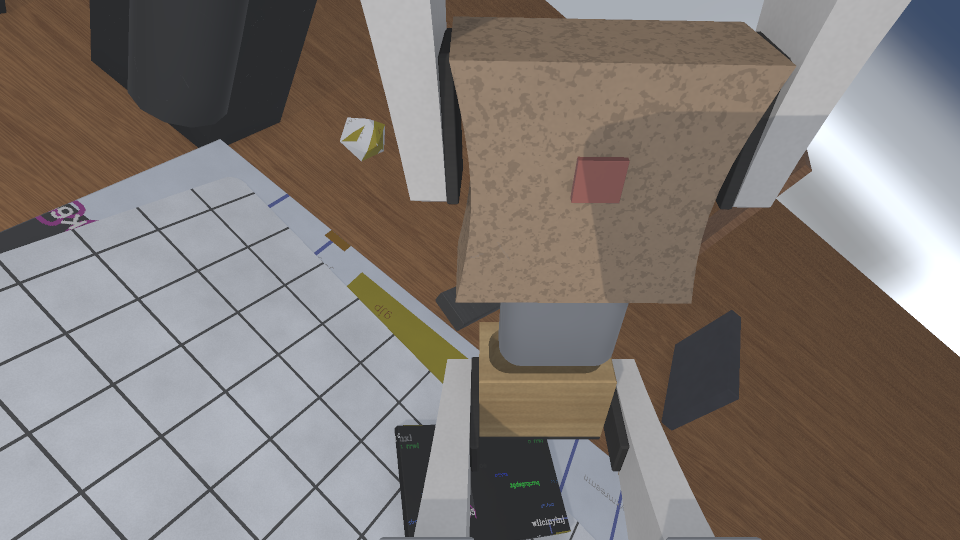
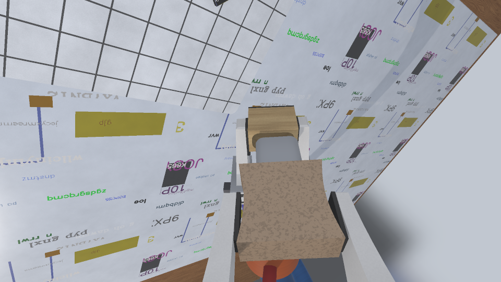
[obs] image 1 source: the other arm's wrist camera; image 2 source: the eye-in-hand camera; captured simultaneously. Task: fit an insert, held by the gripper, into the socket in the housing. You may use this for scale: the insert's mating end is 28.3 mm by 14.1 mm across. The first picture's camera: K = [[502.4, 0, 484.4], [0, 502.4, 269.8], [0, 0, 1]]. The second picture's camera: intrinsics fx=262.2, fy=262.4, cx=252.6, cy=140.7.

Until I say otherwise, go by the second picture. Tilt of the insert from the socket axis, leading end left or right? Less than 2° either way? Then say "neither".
neither
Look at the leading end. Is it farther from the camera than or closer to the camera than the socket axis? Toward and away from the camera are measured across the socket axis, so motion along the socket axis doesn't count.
Farther
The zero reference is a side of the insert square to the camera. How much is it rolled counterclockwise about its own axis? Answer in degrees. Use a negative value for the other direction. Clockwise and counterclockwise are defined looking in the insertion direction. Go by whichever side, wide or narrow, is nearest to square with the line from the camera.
-5.3
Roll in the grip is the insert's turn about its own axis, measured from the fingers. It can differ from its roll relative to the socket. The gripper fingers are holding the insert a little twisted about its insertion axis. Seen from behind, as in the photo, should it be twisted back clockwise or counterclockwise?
Clockwise
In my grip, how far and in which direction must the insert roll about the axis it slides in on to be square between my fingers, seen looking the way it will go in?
2.7° clockwise
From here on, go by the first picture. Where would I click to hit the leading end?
(554, 344)
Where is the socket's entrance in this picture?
(544, 349)
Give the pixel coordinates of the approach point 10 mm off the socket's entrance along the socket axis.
(548, 324)
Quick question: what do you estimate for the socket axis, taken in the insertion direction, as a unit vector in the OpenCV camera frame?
[0.00, 0.73, 0.68]
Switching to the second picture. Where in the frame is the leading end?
(276, 144)
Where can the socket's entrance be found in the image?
(273, 141)
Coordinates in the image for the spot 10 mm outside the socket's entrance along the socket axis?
(273, 151)
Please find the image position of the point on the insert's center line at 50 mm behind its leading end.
(284, 206)
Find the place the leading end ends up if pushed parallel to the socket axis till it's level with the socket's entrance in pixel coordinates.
(276, 141)
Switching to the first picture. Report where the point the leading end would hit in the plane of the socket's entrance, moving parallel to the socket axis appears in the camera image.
(553, 351)
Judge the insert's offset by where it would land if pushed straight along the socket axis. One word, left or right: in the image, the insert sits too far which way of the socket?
right
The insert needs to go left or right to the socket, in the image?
Left
